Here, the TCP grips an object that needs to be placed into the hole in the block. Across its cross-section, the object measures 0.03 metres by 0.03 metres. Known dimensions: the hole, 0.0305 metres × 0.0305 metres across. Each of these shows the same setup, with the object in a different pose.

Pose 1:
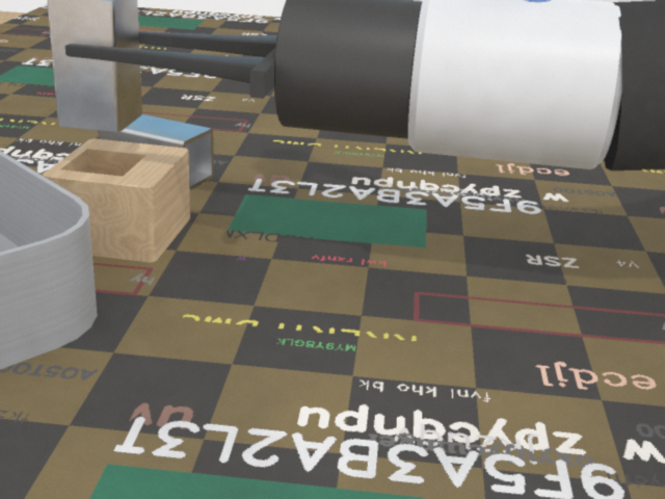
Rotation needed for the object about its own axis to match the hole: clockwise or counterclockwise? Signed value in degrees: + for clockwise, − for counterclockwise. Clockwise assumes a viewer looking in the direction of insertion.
0.0
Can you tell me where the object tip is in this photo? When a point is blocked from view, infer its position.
[101, 119]
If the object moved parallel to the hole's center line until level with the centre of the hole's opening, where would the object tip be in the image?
[104, 162]
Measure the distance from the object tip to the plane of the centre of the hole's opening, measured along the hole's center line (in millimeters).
20.9 mm

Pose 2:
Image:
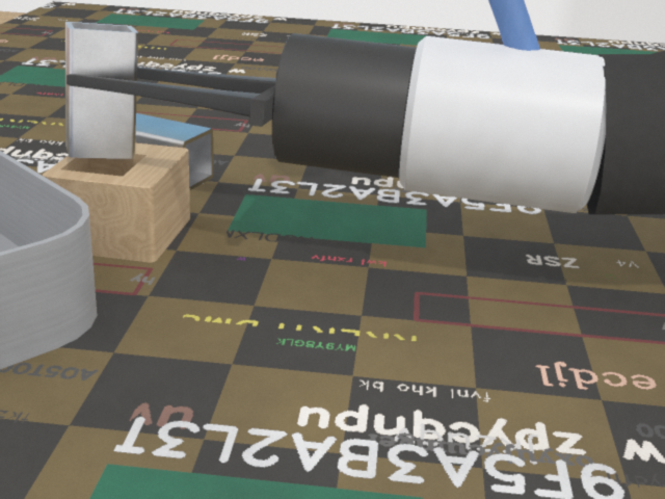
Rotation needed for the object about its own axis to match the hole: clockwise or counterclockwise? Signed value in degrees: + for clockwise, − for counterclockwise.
+27.8
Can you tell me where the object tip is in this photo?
[99, 150]
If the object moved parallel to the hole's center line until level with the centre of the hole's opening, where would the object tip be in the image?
[100, 159]
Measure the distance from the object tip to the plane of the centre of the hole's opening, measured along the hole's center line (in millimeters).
4.7 mm

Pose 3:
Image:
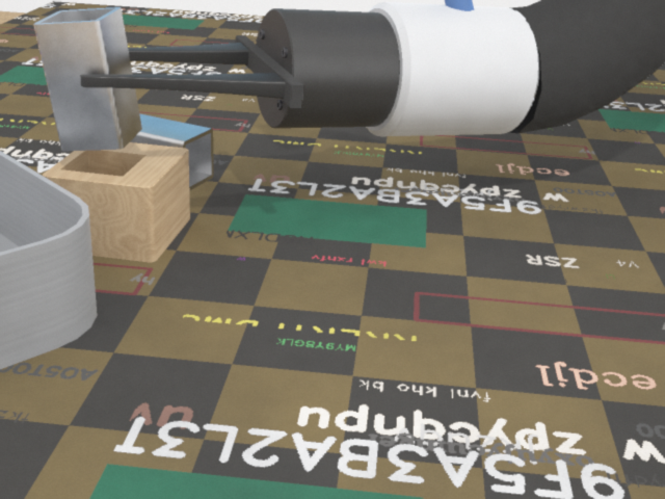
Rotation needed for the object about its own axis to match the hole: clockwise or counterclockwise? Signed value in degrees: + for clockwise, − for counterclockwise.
+2.7
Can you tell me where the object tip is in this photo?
[102, 139]
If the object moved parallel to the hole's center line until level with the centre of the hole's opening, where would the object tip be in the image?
[104, 162]
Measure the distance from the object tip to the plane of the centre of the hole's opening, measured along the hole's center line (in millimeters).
11.3 mm

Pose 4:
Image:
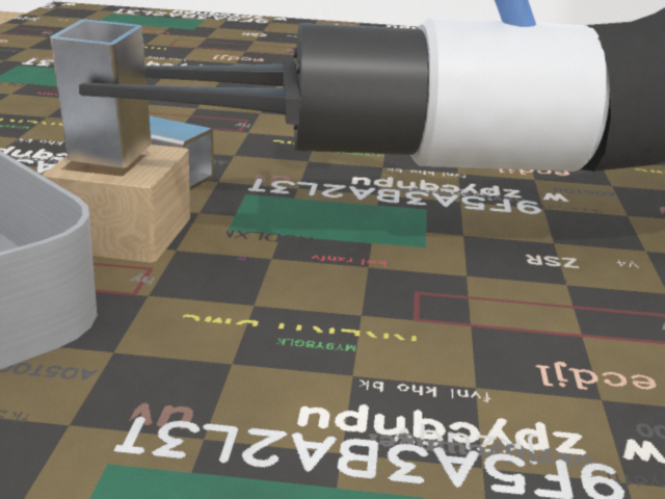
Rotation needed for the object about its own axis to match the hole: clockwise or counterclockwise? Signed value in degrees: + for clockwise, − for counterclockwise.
-4.5
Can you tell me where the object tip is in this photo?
[110, 151]
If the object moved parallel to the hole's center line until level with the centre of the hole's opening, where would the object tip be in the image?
[111, 162]
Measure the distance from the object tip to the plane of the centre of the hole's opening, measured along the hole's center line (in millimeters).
5.7 mm

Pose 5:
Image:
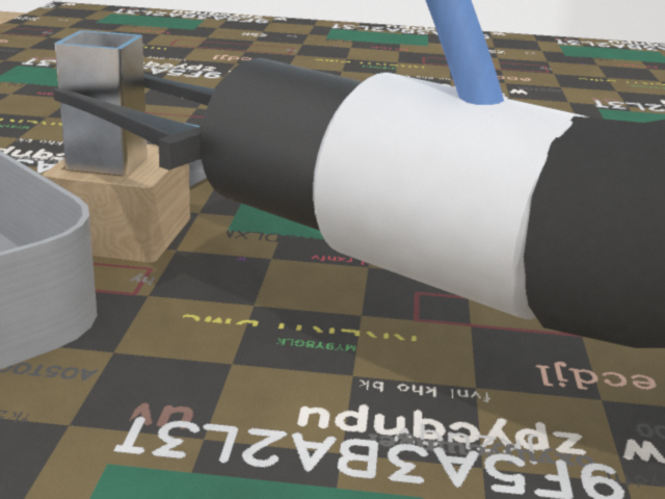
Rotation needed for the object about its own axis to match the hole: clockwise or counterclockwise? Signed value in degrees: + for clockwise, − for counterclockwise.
+1.6
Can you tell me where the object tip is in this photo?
[107, 161]
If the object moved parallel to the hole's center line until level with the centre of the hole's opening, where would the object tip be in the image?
[107, 164]
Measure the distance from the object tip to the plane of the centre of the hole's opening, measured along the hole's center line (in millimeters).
1.5 mm

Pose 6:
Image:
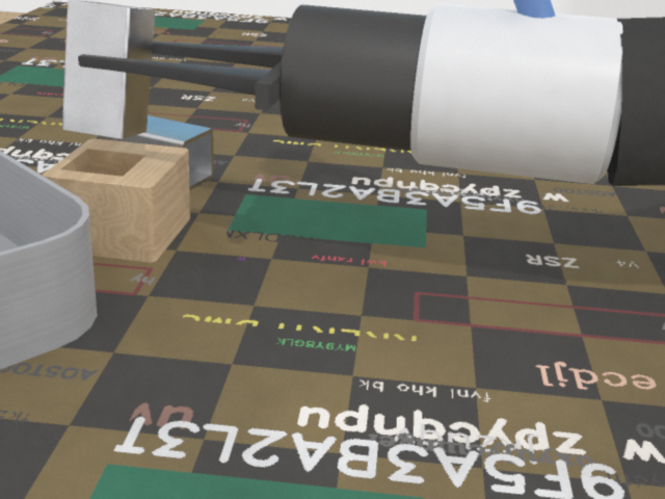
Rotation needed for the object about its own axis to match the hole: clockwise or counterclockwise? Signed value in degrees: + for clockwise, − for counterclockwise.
-2.3
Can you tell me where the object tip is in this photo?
[105, 130]
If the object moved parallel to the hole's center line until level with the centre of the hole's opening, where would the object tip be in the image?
[107, 161]
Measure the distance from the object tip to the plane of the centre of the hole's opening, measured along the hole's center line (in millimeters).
15.2 mm

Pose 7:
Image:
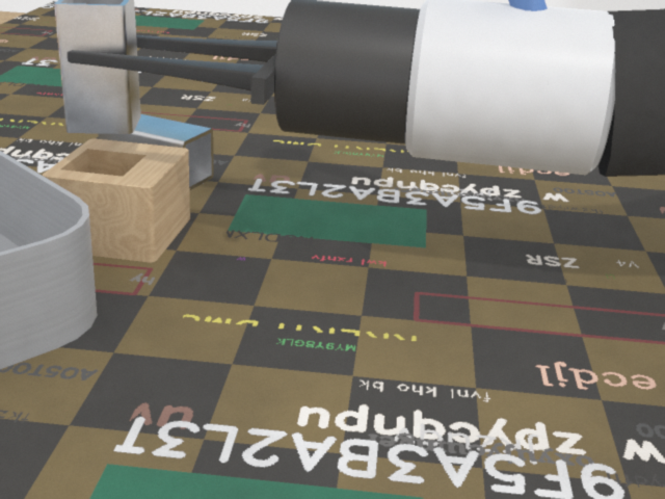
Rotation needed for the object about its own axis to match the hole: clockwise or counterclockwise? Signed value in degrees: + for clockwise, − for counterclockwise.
+12.8
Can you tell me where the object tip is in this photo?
[104, 123]
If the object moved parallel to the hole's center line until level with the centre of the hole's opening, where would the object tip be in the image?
[107, 158]
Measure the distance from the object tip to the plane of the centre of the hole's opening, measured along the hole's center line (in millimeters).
17.4 mm

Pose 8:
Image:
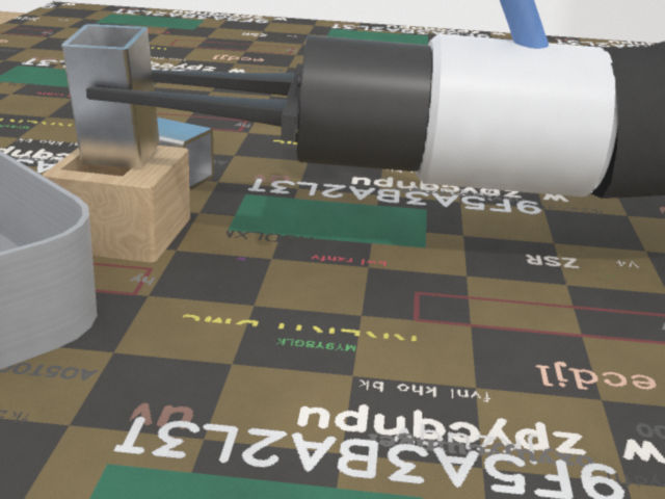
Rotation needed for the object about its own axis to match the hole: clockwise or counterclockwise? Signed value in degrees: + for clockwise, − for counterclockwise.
+1.7
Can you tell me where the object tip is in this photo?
[121, 152]
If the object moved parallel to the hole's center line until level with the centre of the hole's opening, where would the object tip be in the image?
[121, 157]
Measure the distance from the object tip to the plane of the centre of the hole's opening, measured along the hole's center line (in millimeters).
2.7 mm
